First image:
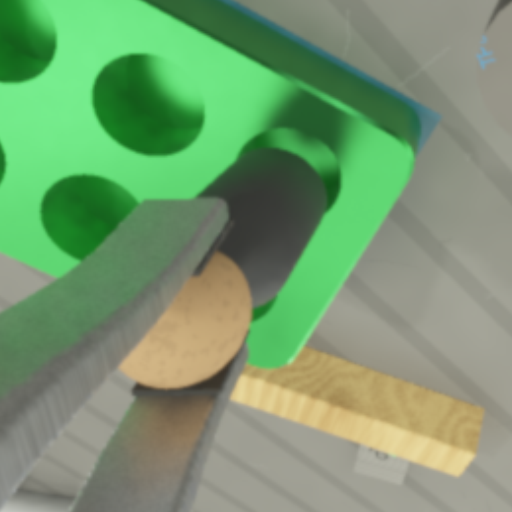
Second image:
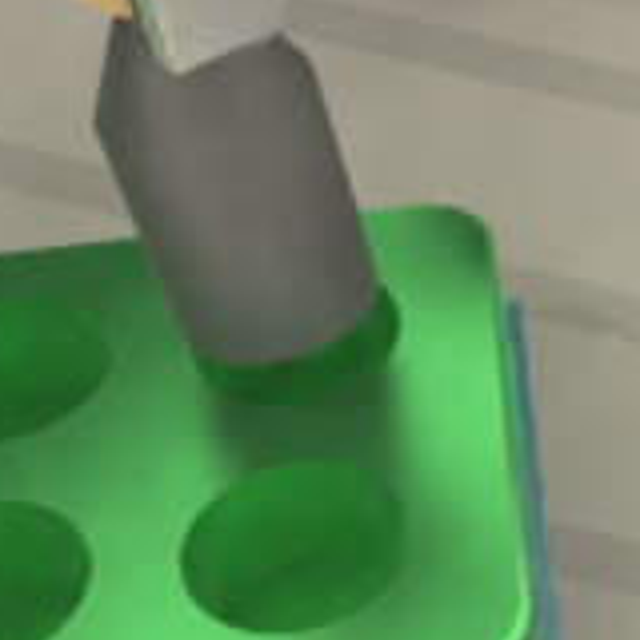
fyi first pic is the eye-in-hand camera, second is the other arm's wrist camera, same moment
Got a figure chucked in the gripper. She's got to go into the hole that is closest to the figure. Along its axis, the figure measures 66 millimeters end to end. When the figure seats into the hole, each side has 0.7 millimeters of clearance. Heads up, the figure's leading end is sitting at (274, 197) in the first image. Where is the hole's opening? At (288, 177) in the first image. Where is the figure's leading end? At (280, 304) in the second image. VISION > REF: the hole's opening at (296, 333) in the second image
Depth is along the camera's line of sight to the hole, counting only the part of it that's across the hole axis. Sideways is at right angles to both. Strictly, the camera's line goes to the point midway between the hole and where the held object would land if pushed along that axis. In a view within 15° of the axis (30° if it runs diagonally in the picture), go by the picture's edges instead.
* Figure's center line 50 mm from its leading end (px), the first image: (189, 302)
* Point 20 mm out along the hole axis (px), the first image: (264, 217)
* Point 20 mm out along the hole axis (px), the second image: (262, 215)
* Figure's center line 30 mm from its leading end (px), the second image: (206, 100)
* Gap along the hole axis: 7.3 mm
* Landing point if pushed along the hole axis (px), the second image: (292, 345)
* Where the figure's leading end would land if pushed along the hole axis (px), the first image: (282, 183)
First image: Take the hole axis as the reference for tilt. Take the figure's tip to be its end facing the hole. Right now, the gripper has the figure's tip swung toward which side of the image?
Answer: Right
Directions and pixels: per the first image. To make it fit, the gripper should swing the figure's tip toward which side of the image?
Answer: Left
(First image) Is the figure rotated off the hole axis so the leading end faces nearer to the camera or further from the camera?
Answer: Further
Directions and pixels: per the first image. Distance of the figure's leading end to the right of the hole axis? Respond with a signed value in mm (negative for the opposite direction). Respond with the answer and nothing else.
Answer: -0.5
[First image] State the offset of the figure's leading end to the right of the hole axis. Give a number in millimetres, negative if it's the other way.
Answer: -0.5
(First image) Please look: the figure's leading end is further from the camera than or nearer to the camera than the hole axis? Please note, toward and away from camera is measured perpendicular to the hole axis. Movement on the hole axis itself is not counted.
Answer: Further
